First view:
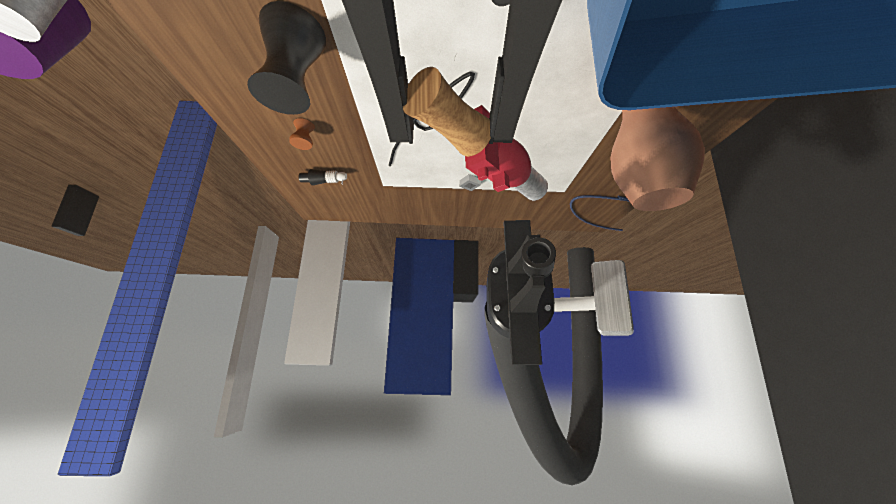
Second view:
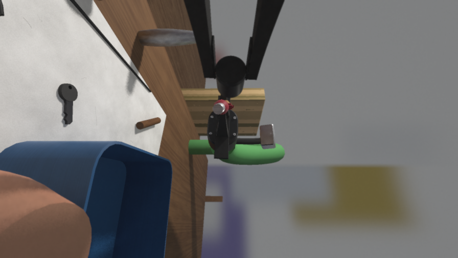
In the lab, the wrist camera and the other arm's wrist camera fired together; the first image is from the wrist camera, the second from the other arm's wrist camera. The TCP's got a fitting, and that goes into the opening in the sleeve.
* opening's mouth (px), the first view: (538, 252)
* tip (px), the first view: (536, 188)
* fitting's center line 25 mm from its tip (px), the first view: (512, 168)
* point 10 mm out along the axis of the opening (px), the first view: (538, 246)
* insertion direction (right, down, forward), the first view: [0.23, 0.34, 0.91]
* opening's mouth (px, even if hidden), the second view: (230, 86)
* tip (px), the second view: (217, 109)
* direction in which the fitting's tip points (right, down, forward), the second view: [-0.07, 0.19, -0.98]
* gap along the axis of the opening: 56.8 mm
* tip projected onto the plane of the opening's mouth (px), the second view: (214, 84)
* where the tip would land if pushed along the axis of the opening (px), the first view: (536, 234)
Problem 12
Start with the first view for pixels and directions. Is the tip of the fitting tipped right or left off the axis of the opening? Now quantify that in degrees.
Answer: 24° right
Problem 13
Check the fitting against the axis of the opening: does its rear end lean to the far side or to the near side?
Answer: near side
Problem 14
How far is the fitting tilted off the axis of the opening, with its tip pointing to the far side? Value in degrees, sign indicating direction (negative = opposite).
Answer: 7
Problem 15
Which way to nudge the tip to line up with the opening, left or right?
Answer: right
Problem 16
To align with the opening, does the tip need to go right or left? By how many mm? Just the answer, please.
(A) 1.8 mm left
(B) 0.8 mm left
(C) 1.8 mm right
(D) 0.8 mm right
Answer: C
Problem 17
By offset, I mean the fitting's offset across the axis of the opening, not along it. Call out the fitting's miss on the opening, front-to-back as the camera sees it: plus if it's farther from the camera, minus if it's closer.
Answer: +12.5 mm
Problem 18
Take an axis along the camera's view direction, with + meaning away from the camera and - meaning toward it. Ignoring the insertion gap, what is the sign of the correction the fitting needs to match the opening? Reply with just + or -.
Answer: -
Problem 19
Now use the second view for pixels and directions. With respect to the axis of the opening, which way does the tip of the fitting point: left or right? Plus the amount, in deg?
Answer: 6° left
